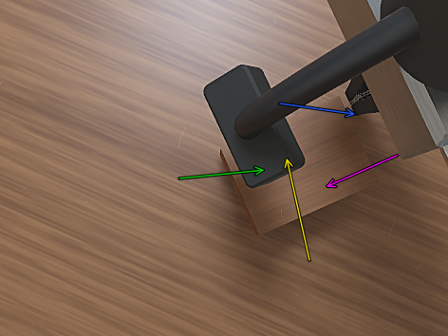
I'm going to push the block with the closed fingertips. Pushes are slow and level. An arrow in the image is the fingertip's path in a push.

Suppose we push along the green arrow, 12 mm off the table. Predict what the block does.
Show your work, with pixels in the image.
The push goes from (179, 178) to (262, 170).
In the image, it goes mostly right.
The center of mass is at (295, 167).
The push's line passes through the center of mass.
Pushing right, through the center of mass, slides it with almost no turn.
Answer: It slides along with almost no turn.
